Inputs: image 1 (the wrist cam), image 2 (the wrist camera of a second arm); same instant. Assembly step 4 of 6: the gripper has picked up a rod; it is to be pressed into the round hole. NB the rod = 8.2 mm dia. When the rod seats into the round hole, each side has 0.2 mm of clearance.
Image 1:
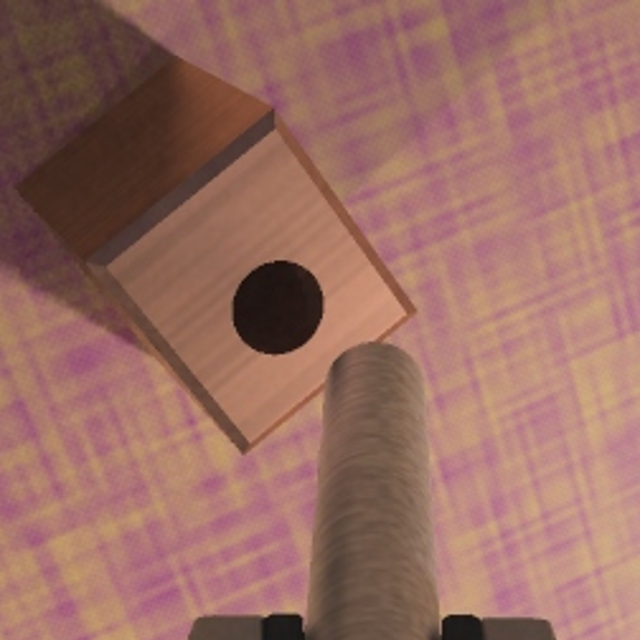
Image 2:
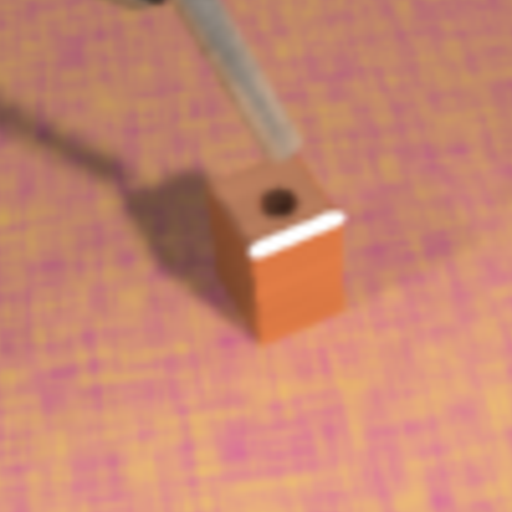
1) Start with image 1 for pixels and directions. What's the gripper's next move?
Tilt the rod's rear end 21° right, pivoting on its leading end. Shift the rod 2 mm left and 2 mm up in the image. Then guide it straight in.
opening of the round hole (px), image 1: (278, 308)
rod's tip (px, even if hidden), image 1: (374, 386)
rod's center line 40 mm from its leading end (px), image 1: (373, 604)
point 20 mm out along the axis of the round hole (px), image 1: (355, 371)
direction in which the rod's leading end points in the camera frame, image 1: [-0.03, -0.45, 0.89]
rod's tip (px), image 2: (283, 147)
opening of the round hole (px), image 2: (278, 203)
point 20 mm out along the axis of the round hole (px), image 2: (274, 136)
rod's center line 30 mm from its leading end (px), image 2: (220, 42)
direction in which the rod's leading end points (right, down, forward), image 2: [0.37, 0.65, 0.67]
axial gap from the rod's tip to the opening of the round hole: 19 mm
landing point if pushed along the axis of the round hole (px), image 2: (287, 210)
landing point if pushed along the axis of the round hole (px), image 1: (301, 326)
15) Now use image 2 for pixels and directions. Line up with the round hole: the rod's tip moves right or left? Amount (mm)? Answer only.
left, 2 mm
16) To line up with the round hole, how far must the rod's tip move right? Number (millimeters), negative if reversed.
-2
